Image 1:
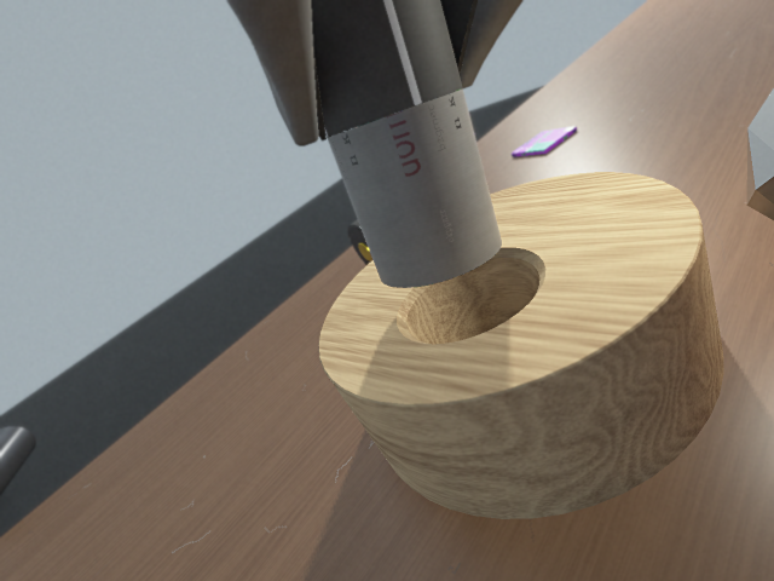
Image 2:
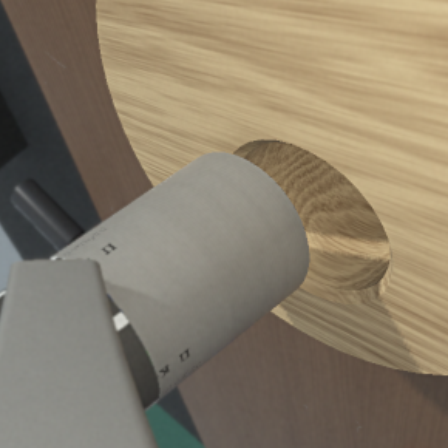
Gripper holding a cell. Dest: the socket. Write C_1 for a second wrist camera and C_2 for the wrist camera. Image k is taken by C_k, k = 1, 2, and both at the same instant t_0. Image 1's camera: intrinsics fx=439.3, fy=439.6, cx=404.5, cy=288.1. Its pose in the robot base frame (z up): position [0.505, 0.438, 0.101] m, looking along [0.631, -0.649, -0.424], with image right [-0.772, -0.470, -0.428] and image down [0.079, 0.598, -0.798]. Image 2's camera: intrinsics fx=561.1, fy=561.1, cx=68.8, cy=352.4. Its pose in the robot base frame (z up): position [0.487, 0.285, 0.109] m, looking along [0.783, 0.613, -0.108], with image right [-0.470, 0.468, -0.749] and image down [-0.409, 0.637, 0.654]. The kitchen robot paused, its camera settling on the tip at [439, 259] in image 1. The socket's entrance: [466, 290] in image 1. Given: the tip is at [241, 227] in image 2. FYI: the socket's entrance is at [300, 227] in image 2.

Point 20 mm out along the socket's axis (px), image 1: [435, 222]
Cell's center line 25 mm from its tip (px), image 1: [410, 165]
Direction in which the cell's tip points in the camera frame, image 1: [0.31, 0.88, 0.36]
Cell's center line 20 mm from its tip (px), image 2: [168, 282]
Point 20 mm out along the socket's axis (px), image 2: [227, 292]
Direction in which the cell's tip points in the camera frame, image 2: [0.78, -0.58, 0.24]
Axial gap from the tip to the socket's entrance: 7.9 mm
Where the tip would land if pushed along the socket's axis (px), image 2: [269, 203]
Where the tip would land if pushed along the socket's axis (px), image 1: [451, 283]
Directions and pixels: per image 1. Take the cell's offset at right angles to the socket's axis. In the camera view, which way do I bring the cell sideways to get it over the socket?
To the right
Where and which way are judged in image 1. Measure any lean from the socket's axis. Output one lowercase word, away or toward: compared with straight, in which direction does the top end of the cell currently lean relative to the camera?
away
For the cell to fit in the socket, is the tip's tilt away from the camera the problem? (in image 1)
No
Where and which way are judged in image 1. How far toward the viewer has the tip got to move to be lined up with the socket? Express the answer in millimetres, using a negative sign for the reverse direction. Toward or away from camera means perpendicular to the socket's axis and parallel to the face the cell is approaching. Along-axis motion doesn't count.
7.4
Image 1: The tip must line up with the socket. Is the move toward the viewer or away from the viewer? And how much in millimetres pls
7.4 mm toward
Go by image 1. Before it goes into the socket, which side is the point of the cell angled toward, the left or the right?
It's angled toward the left.
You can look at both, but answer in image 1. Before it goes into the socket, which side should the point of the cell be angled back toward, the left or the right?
It should be angled back toward the right.
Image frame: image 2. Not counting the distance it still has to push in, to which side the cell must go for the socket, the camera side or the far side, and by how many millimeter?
To the camera side, 2.1 mm.
